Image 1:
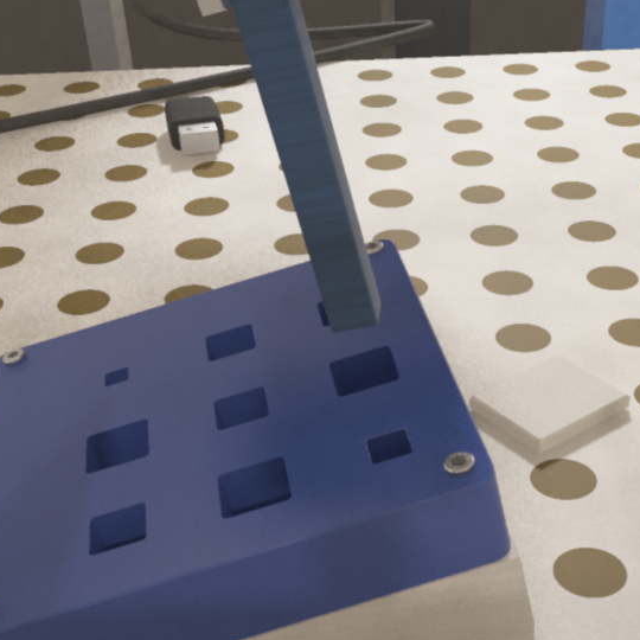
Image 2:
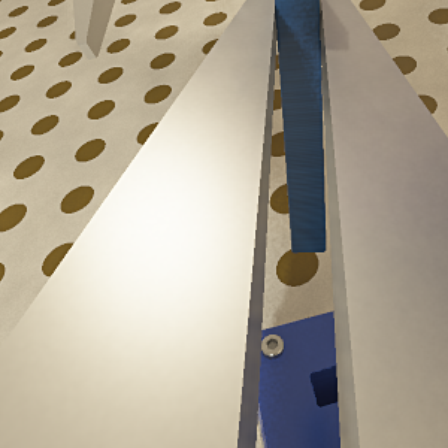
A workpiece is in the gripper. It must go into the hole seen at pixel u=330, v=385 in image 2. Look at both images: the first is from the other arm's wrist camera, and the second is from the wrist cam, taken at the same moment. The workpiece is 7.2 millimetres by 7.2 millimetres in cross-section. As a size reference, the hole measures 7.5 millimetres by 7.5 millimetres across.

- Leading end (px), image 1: [356, 316]
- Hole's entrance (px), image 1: [388, 445]
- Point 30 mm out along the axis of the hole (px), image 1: [347, 305]
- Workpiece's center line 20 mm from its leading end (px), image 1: [322, 198]
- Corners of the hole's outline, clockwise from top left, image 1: [364, 439], [404, 427], [413, 451], [372, 464]
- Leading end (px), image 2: [308, 237]
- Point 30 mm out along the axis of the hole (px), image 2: [326, 294]
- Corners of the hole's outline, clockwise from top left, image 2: [309, 373], [341, 364], [351, 397], [318, 407]
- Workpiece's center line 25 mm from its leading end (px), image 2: [304, 147]
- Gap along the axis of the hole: 34.0 mm
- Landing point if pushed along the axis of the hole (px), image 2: [314, 340]
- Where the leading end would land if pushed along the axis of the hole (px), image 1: [404, 481]
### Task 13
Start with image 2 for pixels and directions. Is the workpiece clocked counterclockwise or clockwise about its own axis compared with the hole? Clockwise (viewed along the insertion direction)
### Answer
Clockwise
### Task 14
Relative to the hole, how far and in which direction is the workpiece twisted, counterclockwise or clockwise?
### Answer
It's twisted 14.3° clockwise.
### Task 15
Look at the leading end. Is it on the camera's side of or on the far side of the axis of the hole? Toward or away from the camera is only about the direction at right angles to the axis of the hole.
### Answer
Far side
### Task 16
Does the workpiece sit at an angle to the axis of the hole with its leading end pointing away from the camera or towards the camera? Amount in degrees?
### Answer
1.3° away
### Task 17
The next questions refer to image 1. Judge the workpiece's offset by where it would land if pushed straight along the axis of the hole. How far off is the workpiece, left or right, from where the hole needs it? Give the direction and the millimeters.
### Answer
0.8 mm right
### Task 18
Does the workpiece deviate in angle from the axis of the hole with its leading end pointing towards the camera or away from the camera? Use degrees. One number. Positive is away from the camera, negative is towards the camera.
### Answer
-1.3
